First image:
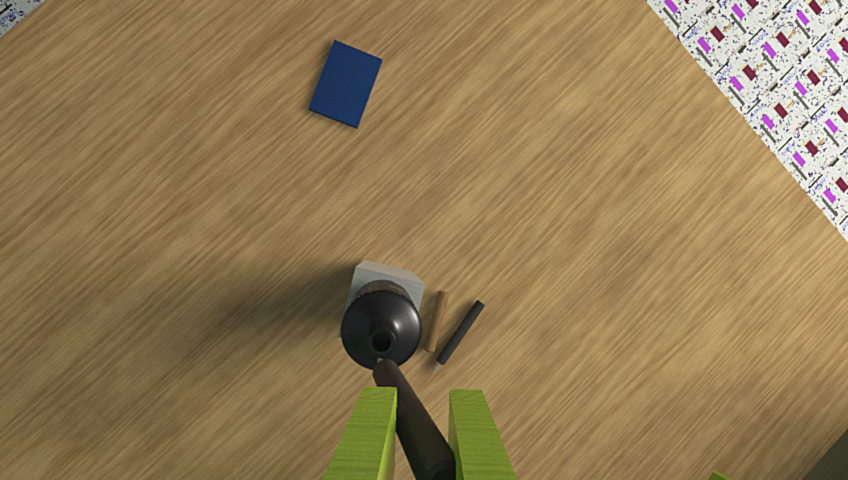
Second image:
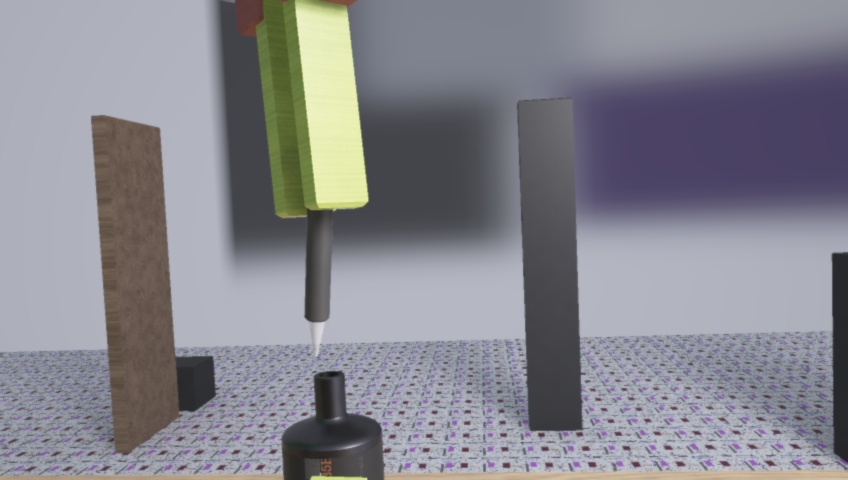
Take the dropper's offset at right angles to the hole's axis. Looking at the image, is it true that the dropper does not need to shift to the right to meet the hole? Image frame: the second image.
No

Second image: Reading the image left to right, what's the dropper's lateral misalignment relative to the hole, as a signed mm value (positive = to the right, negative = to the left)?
-4.8 mm

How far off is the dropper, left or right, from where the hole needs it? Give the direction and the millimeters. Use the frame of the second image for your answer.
4.8 mm left

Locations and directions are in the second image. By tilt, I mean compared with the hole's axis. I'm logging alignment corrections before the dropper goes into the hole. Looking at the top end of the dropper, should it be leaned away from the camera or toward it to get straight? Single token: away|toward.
away

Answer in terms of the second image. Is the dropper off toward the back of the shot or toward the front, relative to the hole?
Toward the front

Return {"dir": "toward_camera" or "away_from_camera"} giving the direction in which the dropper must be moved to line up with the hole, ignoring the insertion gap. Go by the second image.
{"dir": "away_from_camera"}

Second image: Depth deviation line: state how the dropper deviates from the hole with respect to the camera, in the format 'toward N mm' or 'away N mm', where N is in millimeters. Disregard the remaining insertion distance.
toward 1.8 mm

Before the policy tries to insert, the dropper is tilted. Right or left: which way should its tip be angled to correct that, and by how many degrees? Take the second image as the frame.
Right, 4.6 degrees

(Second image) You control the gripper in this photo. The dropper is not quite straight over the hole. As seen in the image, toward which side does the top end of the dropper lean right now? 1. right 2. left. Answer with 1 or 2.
1

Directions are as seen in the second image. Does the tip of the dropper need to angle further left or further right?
Further right
